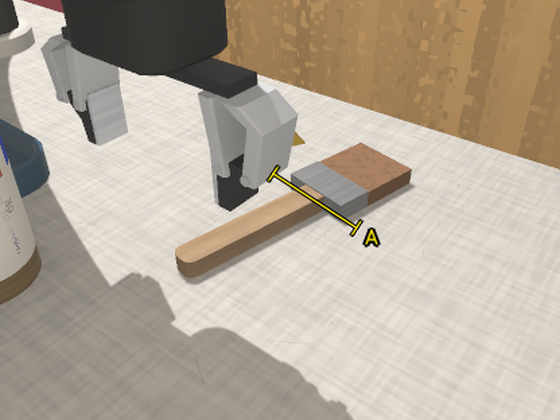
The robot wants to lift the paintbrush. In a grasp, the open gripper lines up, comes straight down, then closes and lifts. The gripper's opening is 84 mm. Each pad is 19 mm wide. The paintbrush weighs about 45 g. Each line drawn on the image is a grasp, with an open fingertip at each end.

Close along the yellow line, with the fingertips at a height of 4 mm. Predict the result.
It's held firmly, and lifts cleanly.
